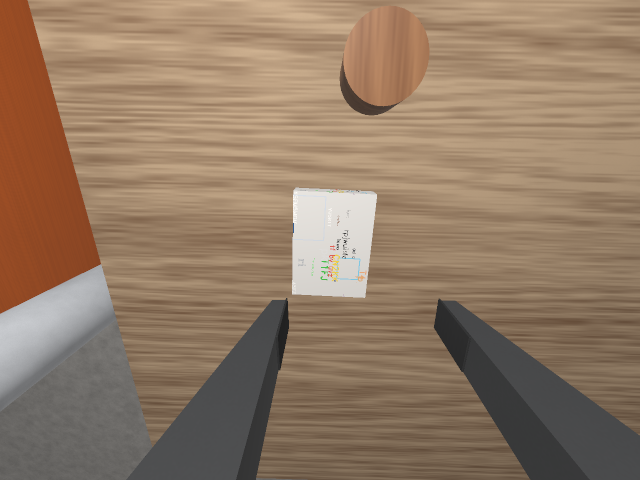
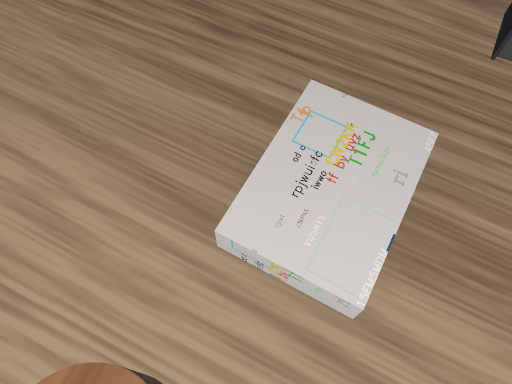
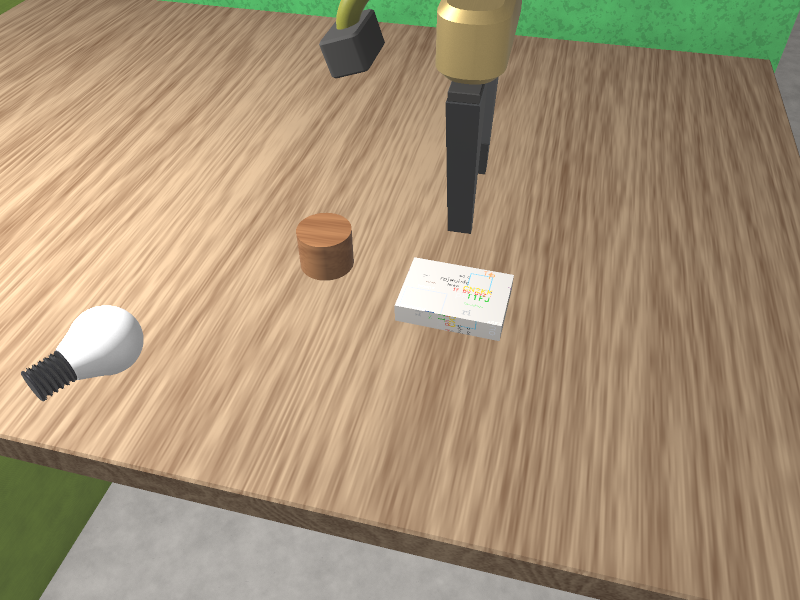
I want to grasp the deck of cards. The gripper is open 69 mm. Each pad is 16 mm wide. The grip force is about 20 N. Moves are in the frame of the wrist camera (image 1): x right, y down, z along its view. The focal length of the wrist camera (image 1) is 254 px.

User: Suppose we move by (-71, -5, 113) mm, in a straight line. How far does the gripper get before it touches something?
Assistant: About 99 mm

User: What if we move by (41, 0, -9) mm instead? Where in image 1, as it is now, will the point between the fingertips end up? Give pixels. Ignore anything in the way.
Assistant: (458, 318)

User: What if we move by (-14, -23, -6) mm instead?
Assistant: (333, 264)

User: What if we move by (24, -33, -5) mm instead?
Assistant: (417, 242)

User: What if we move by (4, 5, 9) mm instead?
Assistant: (366, 317)
